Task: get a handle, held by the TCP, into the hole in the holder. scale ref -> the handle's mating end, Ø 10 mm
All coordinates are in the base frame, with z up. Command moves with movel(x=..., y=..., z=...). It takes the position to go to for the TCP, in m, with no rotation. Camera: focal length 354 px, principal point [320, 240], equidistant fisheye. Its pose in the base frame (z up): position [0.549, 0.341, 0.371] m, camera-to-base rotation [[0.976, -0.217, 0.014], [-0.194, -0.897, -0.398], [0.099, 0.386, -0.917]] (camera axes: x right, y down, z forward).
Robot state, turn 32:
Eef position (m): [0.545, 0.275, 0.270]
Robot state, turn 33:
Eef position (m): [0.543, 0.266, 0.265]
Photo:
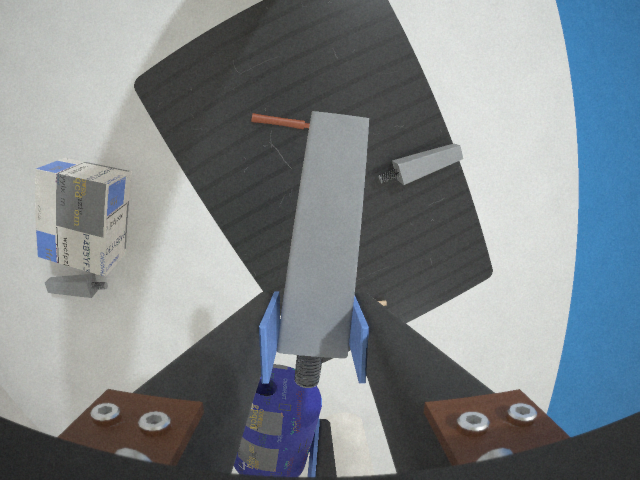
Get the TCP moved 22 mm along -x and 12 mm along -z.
movel(x=0.521, y=0.266, z=0.253)

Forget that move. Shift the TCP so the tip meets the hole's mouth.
movel(x=0.521, y=0.249, z=0.247)
